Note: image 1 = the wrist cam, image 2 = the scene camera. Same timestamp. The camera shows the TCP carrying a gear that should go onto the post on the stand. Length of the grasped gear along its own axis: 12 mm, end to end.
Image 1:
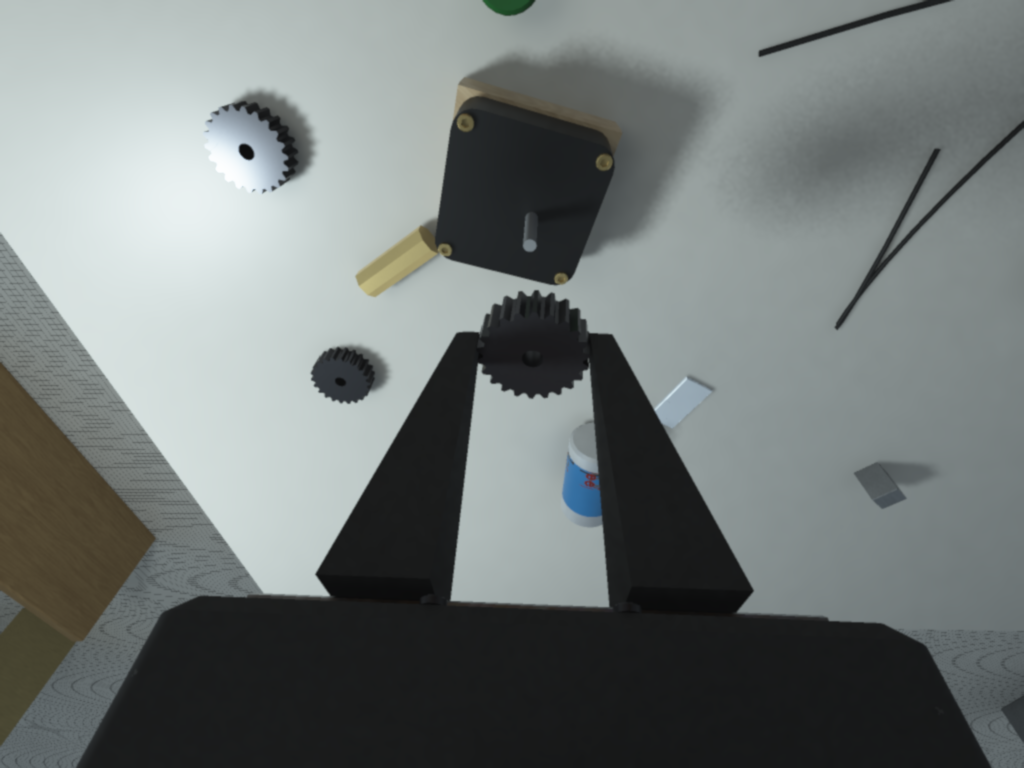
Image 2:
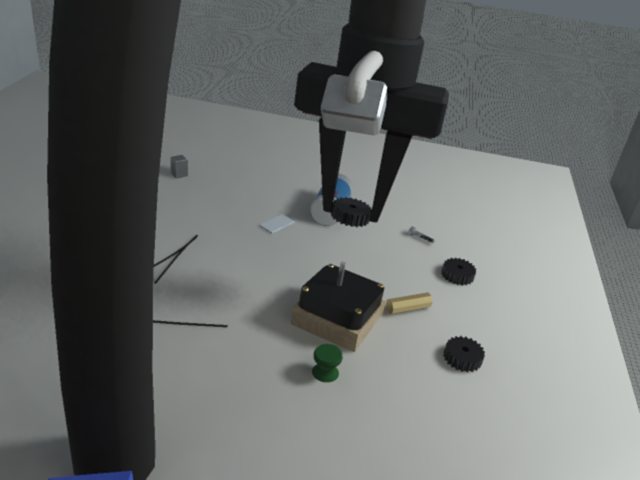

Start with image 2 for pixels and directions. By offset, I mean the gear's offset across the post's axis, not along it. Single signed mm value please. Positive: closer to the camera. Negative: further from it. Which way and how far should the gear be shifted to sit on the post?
11.6

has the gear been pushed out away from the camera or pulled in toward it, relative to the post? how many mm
pushed out away from the camera, 11.6 mm

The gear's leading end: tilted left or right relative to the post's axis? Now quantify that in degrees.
left, 2°
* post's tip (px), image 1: (529, 245)
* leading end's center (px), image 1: (534, 336)
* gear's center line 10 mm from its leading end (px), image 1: (533, 354)
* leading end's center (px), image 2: (349, 217)
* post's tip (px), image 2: (343, 262)
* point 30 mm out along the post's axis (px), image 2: (348, 236)
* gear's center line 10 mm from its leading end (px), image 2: (352, 208)
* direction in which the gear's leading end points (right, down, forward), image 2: [-0.19, 0.86, 0.48]
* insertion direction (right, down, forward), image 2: [-0.16, 0.86, 0.48]
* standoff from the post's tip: 43.5 mm
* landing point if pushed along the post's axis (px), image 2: (342, 256)
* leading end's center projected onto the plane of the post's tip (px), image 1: (537, 271)

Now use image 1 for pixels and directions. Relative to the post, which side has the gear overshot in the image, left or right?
Right

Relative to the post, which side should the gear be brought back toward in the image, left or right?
Left

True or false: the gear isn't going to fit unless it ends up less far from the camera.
True

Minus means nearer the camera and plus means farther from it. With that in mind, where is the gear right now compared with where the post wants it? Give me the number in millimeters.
+11.3 mm
